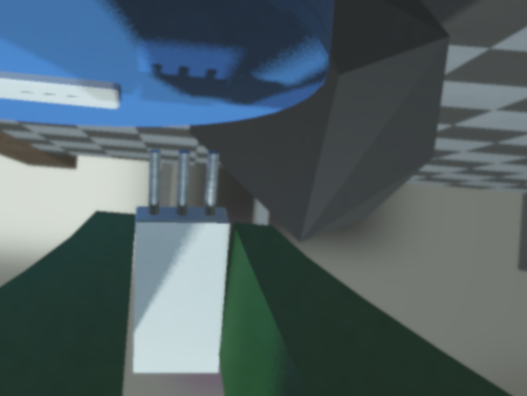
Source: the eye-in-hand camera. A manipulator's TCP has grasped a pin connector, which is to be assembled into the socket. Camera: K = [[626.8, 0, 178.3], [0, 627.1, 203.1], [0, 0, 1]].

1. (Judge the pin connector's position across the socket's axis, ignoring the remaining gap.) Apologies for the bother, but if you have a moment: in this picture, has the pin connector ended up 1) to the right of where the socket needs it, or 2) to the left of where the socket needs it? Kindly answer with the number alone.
1
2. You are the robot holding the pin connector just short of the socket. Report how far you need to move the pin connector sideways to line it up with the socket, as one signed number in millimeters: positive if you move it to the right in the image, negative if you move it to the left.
-18.6 mm
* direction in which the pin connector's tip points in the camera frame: [0.04, -0.92, -0.40]
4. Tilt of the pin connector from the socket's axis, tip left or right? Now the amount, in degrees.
5.3 deg left
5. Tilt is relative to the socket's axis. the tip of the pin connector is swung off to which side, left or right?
left
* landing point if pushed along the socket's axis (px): [191, 72]
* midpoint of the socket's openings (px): [50, 95]
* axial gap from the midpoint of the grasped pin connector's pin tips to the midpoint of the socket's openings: 9.6 mm
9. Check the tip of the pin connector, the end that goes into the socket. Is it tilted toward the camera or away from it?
Toward the camera
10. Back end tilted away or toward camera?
away
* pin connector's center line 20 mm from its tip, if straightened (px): [170, 319]
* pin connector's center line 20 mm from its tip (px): [178, 295]
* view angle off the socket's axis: 79.7 deg
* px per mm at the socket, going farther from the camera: 1.3
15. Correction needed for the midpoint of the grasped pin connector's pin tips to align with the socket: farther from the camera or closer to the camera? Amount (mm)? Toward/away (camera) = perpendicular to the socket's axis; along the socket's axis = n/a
24.7 mm farther
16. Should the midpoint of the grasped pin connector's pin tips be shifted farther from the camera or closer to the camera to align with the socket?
farther
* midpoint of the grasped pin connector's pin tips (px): [184, 151]
